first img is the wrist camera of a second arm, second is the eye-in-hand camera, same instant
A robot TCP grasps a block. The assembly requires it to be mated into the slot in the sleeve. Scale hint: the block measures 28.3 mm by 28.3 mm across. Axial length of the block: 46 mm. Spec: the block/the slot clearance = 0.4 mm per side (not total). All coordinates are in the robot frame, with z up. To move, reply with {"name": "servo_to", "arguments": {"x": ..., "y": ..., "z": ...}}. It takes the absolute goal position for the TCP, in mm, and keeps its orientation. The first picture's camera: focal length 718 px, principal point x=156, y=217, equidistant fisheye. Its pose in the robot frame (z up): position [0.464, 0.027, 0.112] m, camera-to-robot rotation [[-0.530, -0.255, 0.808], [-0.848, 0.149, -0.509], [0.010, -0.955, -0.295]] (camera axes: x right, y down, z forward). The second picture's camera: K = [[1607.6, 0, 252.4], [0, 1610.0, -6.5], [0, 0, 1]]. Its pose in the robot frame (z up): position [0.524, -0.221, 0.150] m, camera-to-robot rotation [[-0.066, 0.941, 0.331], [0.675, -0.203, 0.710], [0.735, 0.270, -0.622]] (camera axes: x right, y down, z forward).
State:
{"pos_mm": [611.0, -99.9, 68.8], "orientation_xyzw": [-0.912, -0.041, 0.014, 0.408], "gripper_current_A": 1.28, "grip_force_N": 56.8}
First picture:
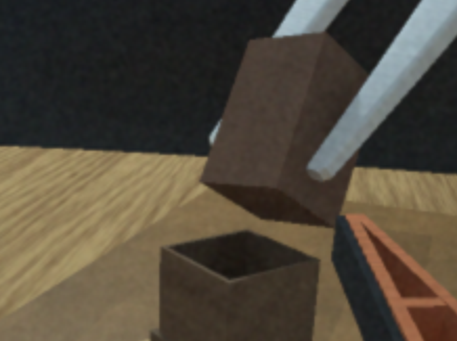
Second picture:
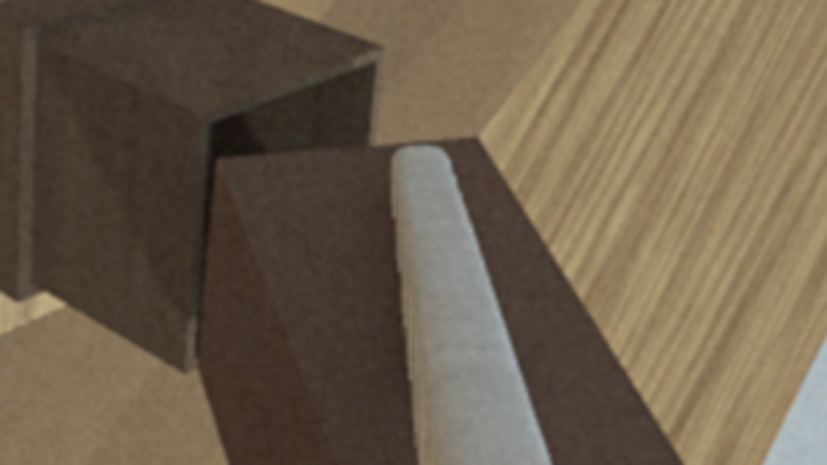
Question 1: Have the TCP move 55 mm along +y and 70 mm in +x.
{"name": "servo_to", "arguments": {"x": 681.0, "y": -44.9, "z": 68.8}}
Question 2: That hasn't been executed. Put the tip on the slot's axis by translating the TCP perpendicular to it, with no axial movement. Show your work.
Now at [611.0, -99.9, 68.8]
Move by [1.9, 7.7, 0.0]
x: 611.0 + 1.9 = 612.9
y: -99.9 + 7.7 = -92.2
z: 68.8 + 0.0 = 68.8
Answer: {"name": "servo_to", "arguments": {"x": 612.9, "y": -92.2, "z": 68.8}}
